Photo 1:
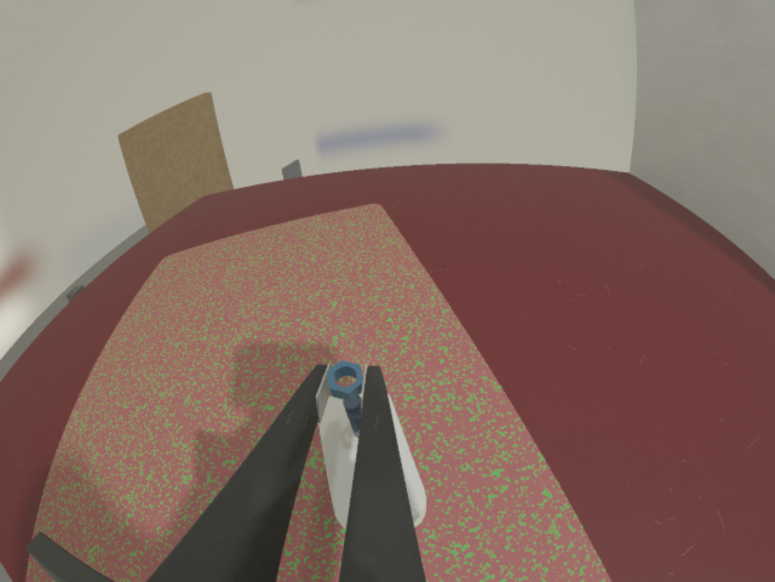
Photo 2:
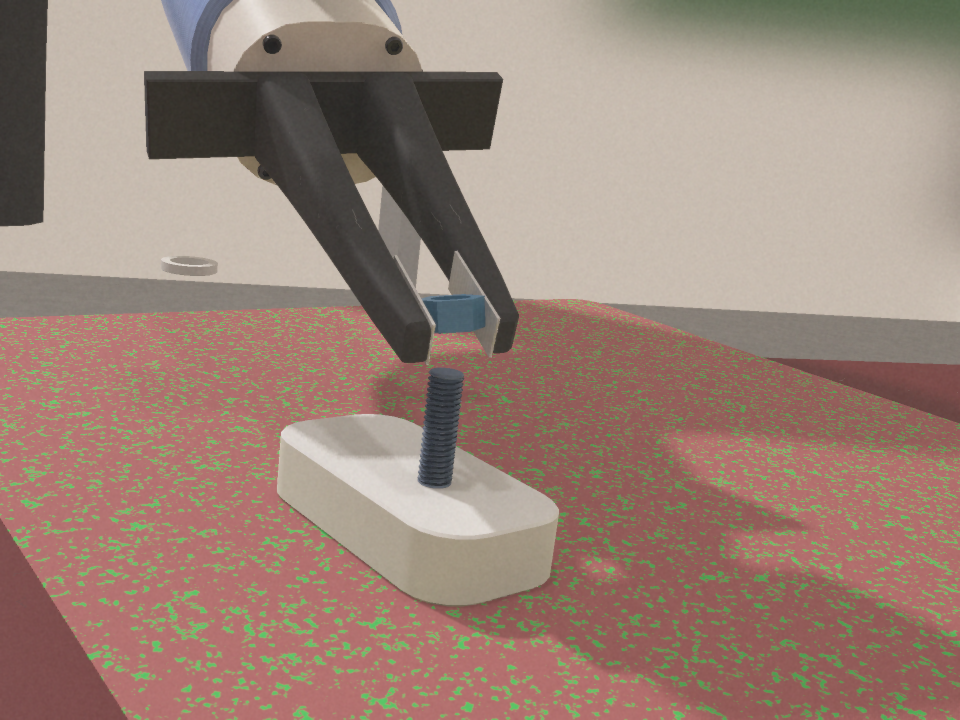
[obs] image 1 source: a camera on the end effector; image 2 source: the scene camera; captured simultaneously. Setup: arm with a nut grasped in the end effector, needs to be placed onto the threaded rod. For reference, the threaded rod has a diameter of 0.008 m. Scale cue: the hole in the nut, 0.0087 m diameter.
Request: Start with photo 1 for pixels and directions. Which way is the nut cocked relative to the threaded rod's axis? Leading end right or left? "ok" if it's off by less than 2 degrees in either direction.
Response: Left
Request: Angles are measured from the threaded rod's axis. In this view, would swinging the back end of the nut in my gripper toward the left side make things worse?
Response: No
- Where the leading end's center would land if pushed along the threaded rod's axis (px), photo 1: [351, 400]
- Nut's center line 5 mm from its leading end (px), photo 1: [345, 378]
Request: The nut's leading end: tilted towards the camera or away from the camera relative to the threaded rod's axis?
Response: Away
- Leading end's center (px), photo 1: [347, 385]
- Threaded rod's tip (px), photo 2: [446, 372]
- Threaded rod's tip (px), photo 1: [352, 400]
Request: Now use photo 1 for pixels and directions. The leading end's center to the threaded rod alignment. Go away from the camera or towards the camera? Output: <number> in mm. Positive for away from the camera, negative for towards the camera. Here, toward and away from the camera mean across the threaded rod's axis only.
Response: 0
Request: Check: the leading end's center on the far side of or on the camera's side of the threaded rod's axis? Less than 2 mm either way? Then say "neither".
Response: neither
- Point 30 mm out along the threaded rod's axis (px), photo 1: [335, 347]
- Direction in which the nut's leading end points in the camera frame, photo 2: [0.05, 0.99, 0.16]
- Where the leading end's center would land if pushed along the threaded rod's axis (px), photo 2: [447, 372]
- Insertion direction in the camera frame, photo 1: [0.10, 0.81, 0.58]
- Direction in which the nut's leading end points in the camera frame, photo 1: [-0.01, 0.71, 0.70]
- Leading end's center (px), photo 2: [452, 329]
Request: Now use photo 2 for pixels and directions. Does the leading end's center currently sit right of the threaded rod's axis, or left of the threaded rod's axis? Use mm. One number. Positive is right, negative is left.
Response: 0
